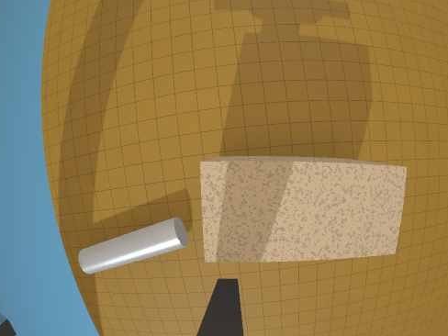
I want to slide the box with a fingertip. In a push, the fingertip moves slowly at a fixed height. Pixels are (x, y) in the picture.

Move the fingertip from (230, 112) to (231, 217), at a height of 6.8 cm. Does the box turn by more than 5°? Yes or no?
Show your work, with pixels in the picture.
In the picture, it goes mostly down.
The center of mass is at (295, 196). Projected to the push's height, it's at (302, 203).
The push's line passes left of the center of mass.
Pushing down, left of the center of mass, turns it counterclockwise.
Answer: Yes
